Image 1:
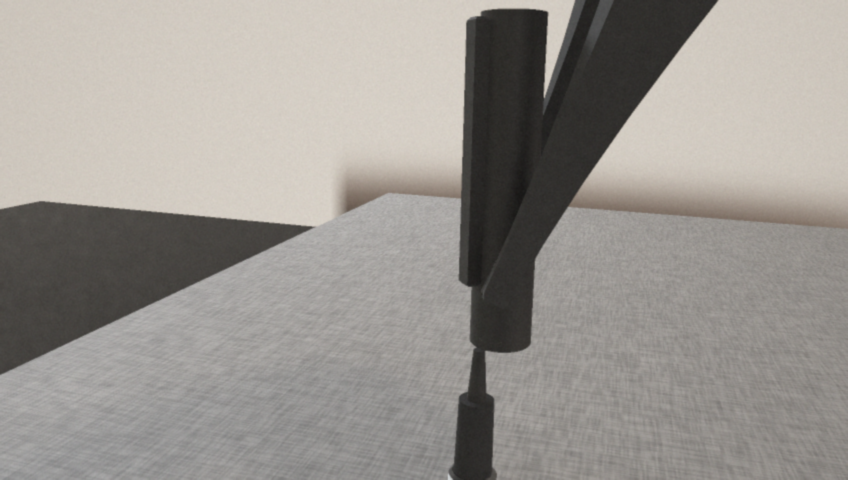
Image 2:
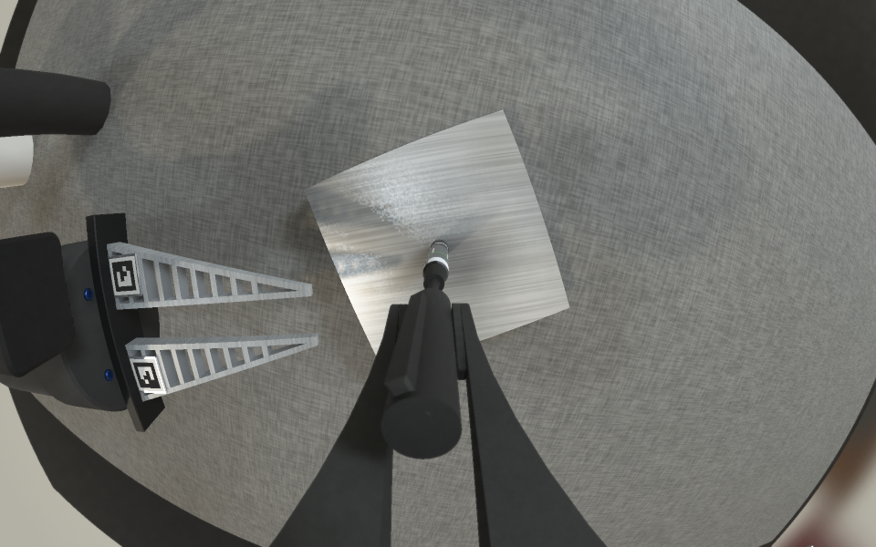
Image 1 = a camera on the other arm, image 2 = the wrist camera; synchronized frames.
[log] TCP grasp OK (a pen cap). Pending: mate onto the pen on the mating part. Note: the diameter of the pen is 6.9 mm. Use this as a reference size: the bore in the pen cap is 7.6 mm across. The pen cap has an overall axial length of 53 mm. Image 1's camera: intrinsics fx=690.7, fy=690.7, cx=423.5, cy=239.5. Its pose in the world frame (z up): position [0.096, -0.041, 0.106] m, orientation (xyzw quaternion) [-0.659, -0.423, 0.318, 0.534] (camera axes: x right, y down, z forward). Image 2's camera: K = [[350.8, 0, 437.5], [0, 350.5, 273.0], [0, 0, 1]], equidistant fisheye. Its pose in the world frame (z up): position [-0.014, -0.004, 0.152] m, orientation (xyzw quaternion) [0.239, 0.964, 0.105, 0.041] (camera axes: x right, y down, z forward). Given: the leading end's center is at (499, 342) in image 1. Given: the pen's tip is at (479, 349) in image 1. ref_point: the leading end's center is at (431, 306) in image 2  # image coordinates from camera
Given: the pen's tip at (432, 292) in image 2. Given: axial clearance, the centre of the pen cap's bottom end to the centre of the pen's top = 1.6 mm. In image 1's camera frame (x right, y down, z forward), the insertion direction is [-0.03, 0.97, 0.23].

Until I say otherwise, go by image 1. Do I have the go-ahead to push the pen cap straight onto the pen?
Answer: No. Move the pen cap 3.4 mm to the left. Then slide it straight on.

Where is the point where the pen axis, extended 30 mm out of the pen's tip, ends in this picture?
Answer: (488, 174)

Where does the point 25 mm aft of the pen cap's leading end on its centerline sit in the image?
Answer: (506, 196)

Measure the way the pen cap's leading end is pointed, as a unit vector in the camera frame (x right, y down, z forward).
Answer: [-0.02, 0.98, 0.21]

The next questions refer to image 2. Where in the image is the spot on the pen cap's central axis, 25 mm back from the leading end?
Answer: (428, 343)

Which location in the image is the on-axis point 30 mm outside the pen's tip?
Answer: (425, 336)

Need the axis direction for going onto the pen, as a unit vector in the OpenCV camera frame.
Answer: [0.03, -0.22, 0.97]

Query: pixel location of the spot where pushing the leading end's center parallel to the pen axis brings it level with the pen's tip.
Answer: (431, 304)

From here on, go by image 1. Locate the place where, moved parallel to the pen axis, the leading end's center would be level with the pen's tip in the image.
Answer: (499, 351)
